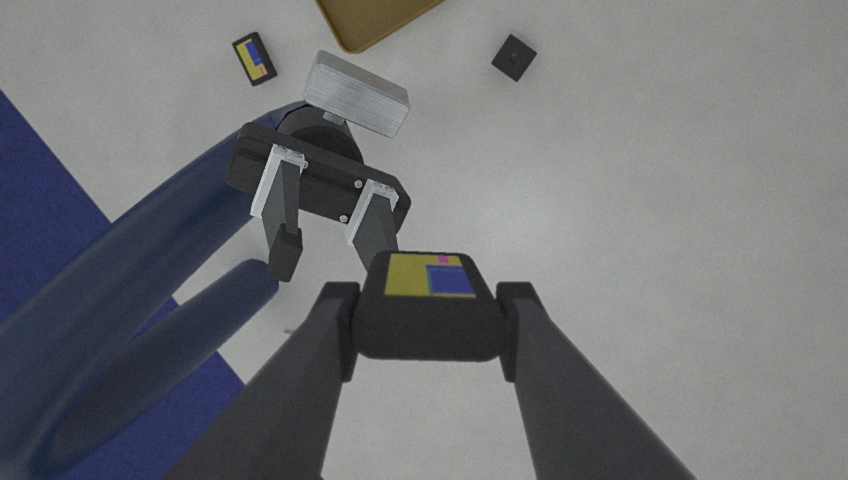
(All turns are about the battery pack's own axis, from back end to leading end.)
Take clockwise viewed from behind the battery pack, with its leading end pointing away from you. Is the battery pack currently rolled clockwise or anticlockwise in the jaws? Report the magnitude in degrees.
2.8° clockwise
